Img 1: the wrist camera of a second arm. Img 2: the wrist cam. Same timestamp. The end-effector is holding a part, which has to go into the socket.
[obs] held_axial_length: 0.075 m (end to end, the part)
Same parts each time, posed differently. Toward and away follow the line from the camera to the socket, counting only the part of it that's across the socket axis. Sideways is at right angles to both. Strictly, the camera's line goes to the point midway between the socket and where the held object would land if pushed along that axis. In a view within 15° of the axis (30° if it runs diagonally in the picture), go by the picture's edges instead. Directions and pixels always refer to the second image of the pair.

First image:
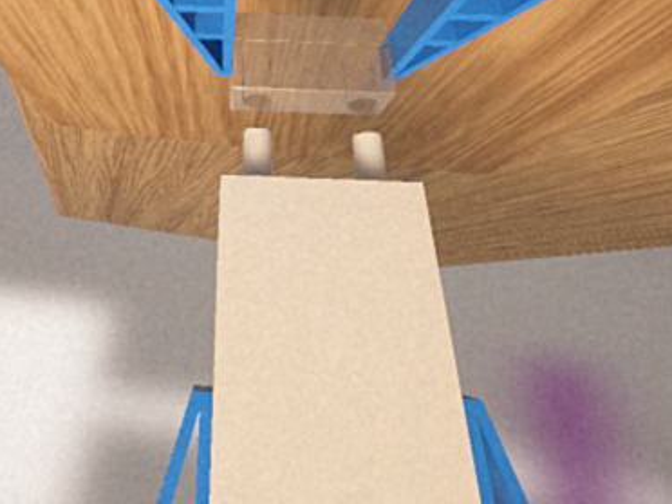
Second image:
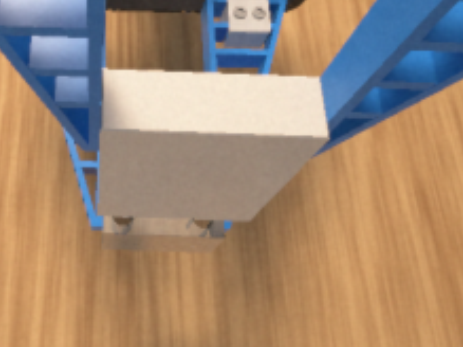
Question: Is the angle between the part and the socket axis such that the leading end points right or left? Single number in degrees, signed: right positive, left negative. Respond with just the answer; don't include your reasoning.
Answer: 0

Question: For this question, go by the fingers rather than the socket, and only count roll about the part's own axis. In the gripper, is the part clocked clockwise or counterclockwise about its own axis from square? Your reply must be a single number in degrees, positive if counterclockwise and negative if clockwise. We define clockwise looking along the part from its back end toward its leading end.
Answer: 0

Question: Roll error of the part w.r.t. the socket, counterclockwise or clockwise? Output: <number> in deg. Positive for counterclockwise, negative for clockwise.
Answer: 0
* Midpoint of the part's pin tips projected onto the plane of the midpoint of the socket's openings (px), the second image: (163, 216)
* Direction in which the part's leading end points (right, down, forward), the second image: [-0.02, 0.41, 0.91]

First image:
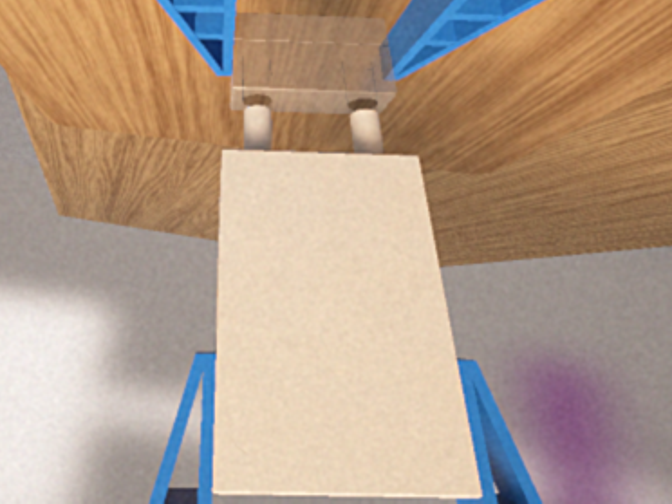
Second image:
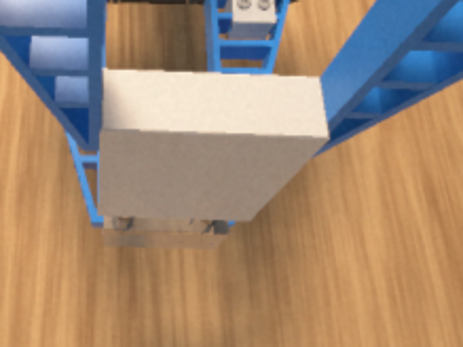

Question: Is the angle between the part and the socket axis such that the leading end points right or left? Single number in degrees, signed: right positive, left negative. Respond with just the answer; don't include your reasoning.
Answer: 0

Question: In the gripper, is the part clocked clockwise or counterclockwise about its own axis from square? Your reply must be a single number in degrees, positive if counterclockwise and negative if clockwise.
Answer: 0

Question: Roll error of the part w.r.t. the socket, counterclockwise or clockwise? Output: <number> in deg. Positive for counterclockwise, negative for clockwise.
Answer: 0
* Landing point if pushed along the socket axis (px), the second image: (166, 211)
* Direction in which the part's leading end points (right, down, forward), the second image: [-0.02, 0.41, 0.91]

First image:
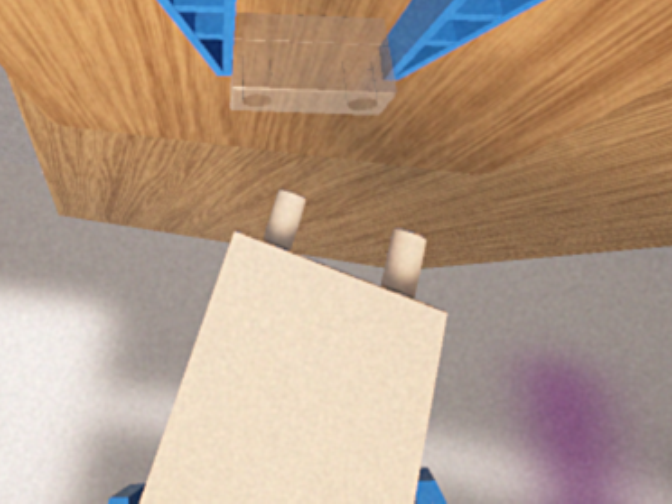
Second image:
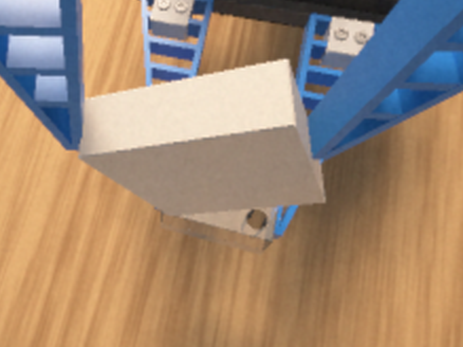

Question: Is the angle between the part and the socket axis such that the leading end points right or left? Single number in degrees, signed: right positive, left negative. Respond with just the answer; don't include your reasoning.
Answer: 17

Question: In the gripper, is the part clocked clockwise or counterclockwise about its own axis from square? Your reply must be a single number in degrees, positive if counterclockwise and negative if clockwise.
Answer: 1

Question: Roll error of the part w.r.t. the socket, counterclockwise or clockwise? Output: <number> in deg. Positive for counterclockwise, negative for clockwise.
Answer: 15
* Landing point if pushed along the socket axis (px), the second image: (239, 220)
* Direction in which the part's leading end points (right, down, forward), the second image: [0.44, 0.33, 0.84]

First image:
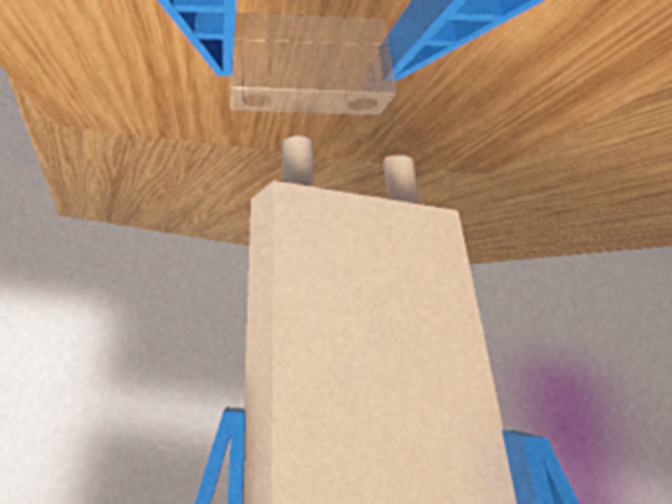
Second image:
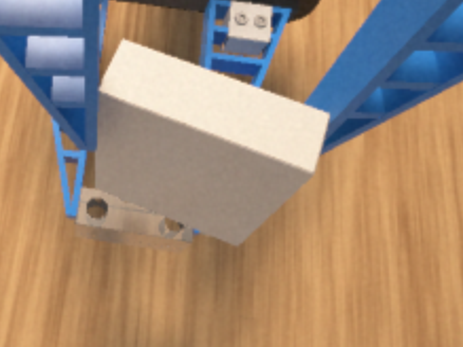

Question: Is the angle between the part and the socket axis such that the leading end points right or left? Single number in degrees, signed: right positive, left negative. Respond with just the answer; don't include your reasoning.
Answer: 3

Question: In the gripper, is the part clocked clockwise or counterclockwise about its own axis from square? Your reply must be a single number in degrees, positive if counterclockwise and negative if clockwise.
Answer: -21

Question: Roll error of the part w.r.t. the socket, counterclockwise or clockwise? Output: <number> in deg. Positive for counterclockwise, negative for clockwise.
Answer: -15
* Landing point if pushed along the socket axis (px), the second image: (161, 217)
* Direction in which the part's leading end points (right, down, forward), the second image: [-0.02, 0.41, 0.91]

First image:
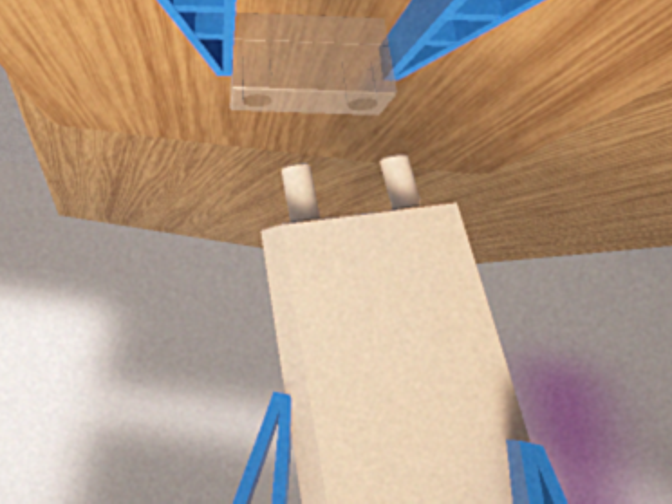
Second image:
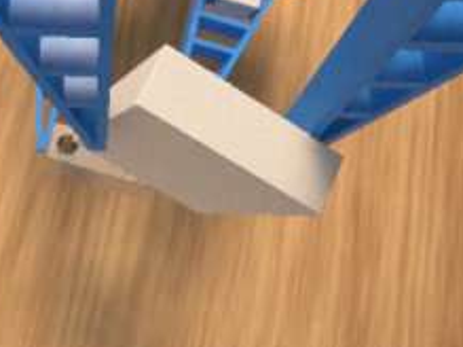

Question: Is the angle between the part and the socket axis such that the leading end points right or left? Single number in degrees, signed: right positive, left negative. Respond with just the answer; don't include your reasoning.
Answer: -7

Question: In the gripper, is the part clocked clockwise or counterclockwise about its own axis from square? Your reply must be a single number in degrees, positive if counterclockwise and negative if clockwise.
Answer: -26

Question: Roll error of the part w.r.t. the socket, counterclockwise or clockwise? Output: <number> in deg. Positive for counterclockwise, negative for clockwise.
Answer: -11
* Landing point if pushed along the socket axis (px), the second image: (125, 170)
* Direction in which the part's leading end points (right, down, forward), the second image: [-0.25, 0.12, 0.96]
